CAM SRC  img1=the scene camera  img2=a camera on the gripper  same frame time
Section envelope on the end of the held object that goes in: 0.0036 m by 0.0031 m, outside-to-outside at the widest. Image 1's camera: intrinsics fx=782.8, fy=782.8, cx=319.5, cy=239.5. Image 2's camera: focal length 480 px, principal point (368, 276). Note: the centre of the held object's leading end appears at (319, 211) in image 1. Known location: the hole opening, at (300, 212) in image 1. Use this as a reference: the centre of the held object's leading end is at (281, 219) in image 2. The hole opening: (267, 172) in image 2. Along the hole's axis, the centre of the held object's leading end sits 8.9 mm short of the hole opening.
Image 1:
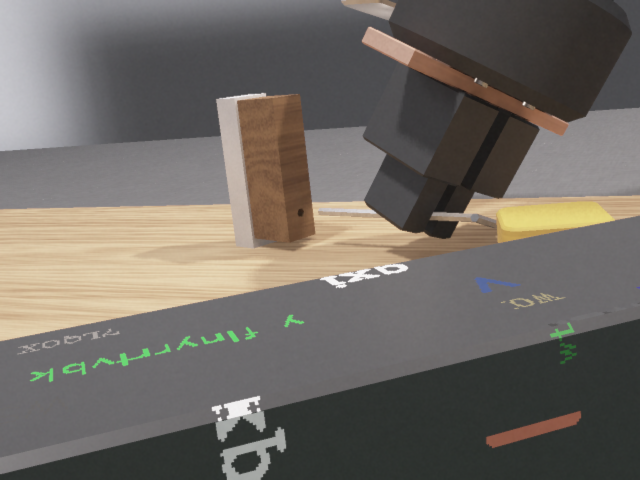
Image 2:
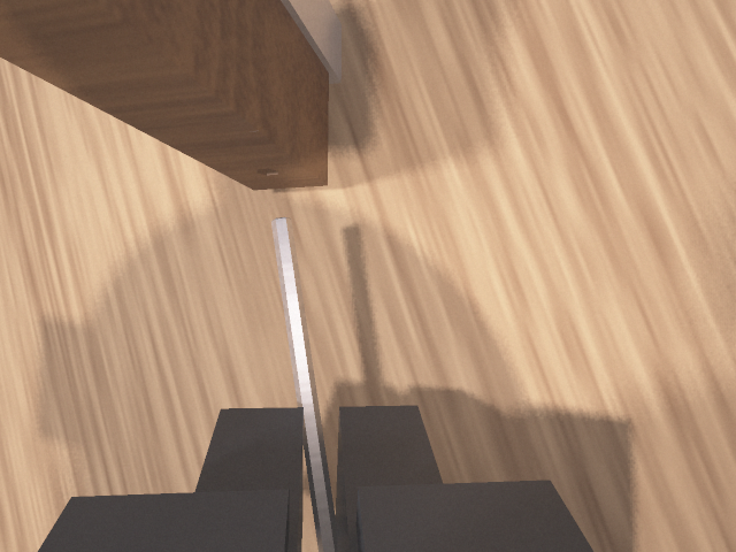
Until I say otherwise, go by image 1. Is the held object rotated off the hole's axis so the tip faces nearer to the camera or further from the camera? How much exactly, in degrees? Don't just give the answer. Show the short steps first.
If it were straight, the held object would be seen about 46° from end-on
It's seen about 55° from end-on
Its tail end leans 55 - 46 = 9° further from the camera, so its tip points nearer to the camera
=> 9° nearer
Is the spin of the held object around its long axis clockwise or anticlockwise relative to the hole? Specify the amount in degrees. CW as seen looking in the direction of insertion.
Hard to tell from this view: probably between 25° clockwise and 5° anticlockwise. A closer look or another angle would help.
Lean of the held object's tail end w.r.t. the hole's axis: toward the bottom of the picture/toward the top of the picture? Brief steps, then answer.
Tip at (319, 211)
50 mm back along its center line: (422, 215)
If it were straight, that would be at (411, 218)
The difference has a component of 3.8 px toward the top of the picture
At about 2.54 px/mm, that's 3.8 / 2.54 = 1.5 mm
Its tail end leans asin(1.5 / 50) = 2° that way, so its tip points toward the bottom of the picture
=> up
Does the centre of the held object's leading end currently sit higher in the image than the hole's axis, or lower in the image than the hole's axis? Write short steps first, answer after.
Tip at (319, 211), hole at (300, 212)
Gap along the axis ≈ 8.9 mm
Pushed straight in, it lands at (305, 210)
Its miss has a component of 2.9 px toward the top of the picture
Scale that way ≈ 2.27 px/mm
Offset = 2.9 / 2.27 = 1.3 mm
=> higher
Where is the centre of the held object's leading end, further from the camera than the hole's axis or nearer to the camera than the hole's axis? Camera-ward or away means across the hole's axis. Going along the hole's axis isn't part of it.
further
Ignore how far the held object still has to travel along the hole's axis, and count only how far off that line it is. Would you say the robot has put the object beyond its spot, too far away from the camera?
Yes
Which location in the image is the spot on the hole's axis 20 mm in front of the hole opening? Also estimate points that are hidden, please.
(333, 215)
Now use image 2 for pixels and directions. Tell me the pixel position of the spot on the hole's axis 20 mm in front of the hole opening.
(265, 282)
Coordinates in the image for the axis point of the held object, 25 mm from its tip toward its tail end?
(301, 360)
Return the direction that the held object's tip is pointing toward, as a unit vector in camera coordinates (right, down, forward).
[-0.16, -0.98, 0.10]
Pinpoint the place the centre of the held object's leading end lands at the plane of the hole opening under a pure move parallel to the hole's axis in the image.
(282, 170)
